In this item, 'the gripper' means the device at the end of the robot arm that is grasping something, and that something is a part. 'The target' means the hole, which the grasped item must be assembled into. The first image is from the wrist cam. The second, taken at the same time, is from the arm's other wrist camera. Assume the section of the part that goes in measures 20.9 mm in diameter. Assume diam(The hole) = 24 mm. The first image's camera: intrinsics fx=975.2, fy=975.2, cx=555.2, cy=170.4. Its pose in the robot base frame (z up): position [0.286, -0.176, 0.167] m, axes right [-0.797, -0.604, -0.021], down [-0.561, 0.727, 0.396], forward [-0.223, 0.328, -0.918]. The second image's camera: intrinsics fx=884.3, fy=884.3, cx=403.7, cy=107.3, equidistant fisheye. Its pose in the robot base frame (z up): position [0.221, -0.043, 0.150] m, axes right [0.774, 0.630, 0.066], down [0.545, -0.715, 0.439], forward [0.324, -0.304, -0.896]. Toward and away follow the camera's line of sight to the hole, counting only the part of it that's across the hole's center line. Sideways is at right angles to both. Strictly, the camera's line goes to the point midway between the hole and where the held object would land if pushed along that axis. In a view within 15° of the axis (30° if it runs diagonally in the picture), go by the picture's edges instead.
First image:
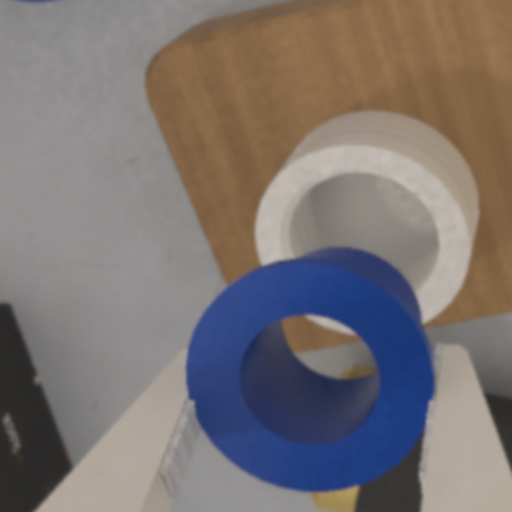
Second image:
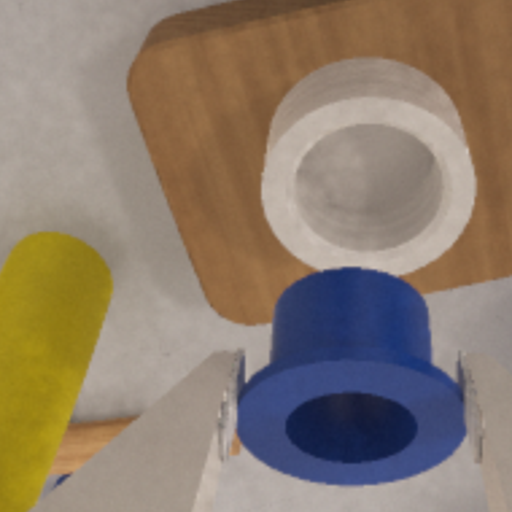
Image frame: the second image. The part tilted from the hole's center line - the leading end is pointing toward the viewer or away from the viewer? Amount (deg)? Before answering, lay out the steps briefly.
Leading end at [351, 320]
10 mm back along its center line: [351, 380]
If it were straight, that would be at [352, 371]
The difference has a component of 10.0 px away from the viewer
At about 5.73 px/mm, that's 10.0 / 5.73 = 1.7 mm
Its rear end leans asin(1.7 / 10) = 10° that way, so its leading end points toward the viewer
=> Toward, 10°

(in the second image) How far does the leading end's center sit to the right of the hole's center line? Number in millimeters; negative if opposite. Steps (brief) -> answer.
Leading end at [351, 320], hole at [369, 194]
Gap along the axis ≈ 27.5 mm
Pushed straight in, it lands at [348, 210]
Its miss has a component of 21.1 px to the left
Scale that way ≈ 6.3 px/mm
Offset = 21.1 / 6.3 = 3.3 mm
=> -3.3

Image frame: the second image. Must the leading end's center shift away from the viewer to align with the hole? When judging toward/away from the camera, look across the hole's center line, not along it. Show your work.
The second image: leading end at [351, 320], hole at [369, 194]
The first image: leading end at [343, 322], hole at [362, 244]
Let g be the gap along the axis, d the offset away from the second image's camera, and s the offset to the right in the second image
s ≈ -3.4 mm
In the second image it looks 16.7 mm out along the axis: 0.53 g + 0.85 d + 0.02 s = 16.7
In the first image it looks 10.3 mm out along the axis: 0.5 g - 0.77 d + 0.4 s = 10.3
Solving: g = 27.4 mm, d = 2.6 mm
=> No

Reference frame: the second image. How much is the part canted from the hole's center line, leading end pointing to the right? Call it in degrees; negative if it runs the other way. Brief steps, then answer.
Leading end at [351, 320]
10 mm back along its center line: [351, 380]
If it were straight, that would be at [352, 371]
The difference has a component of 2.1 px to the left
At about 7.99 px/mm, that's 2.1 / 7.99 = 0.3 mm
Its rear end leans asin(0.3 / 10) = 2° that way, so its leading end points to the right
=> 2
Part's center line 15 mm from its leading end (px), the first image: [315, 371]
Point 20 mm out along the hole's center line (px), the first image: [333, 311]
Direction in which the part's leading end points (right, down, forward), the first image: [0.00, -0.23, 0.97]
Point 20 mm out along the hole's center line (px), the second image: [373, 269]
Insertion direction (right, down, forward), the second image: [-0.07, -0.44, 0.90]
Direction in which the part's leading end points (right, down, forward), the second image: [-0.04, -0.59, 0.81]
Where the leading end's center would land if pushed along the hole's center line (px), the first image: [381, 228]
